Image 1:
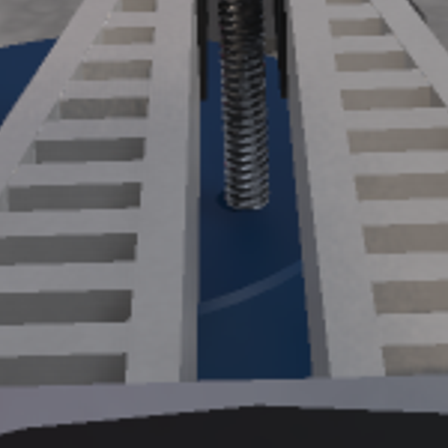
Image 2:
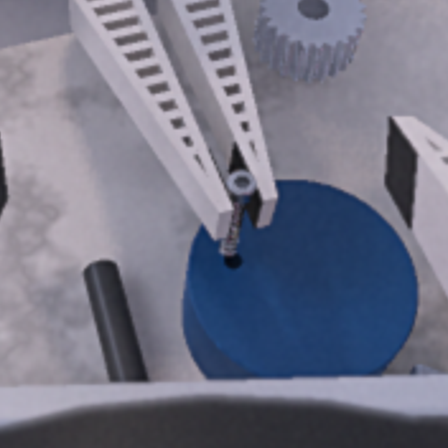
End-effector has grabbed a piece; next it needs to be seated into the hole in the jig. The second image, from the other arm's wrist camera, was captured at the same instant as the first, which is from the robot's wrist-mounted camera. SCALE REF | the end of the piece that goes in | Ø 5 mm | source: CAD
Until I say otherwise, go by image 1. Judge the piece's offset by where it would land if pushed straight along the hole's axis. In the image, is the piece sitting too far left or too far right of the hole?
Right

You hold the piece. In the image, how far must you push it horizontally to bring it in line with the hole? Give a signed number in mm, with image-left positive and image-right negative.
+0.7 mm

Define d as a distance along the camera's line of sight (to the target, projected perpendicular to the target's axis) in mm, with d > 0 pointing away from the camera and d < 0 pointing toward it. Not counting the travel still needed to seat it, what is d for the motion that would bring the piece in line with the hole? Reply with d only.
3.4

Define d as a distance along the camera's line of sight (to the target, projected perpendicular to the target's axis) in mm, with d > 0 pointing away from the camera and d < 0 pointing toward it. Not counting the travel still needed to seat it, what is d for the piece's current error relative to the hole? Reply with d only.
-3.4
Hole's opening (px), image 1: (241, 198)
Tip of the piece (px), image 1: (247, 201)
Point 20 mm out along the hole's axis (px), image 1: (235, 40)
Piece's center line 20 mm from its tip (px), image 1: (241, 39)
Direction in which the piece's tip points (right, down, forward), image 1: [0.05, 0.91, 0.40]
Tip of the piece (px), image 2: (227, 249)
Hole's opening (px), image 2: (233, 260)
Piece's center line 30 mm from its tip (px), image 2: (238, 198)
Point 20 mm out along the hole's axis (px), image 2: (240, 228)
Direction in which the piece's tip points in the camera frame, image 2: [-0.04, 0.53, 0.85]
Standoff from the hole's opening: 1.7 mm
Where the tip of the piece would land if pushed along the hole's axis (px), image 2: (226, 251)
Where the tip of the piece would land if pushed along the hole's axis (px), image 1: (248, 214)
